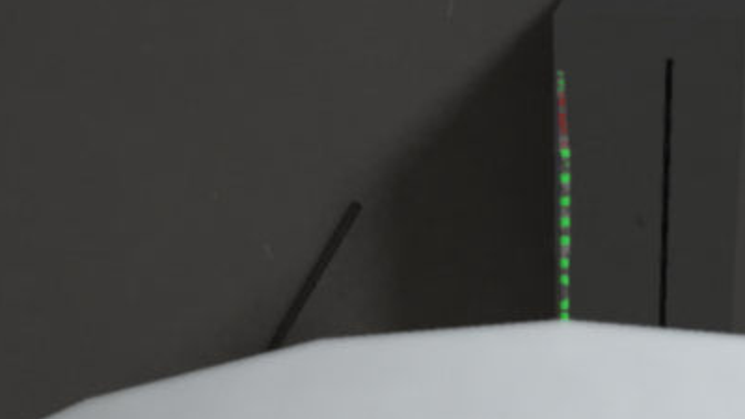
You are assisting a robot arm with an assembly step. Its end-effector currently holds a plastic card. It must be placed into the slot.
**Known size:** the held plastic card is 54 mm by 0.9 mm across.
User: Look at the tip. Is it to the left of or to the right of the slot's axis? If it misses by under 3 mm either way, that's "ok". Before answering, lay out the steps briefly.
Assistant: Tip at [560, 237], slot at [665, 216]
Gap along the axis ≈ 14.0 mm
Pushed straight in, it lands at [569, 211]
Its miss has a component of 93.7 px left
Scale that way ≈ 5.75 px/mm
Offset = 93.7 / 5.75 = 16.3 mm
Final answer: left

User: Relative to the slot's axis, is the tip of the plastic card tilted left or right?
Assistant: left

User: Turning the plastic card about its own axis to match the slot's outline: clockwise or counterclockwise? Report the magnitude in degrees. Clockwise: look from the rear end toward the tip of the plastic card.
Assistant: 0°

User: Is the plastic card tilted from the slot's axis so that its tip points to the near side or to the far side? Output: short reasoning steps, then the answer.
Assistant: If it were straight, the plastic card would be seen about 20° from end-on
It's seen about 12° from end-on
Its rear end leans 20 - 12 = 8° to the near side, so its tip points to the far side
Final answer: far side
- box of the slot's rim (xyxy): [658, 64, 672, 354]
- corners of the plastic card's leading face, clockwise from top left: [557, 79], [562, 79], [562, 385], [557, 385]
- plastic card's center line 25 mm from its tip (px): [561, 271]
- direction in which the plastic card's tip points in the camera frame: [-0.04, -0.33, 0.94]
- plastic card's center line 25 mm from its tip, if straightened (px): [540, 291]
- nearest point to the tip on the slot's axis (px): [660, 242]
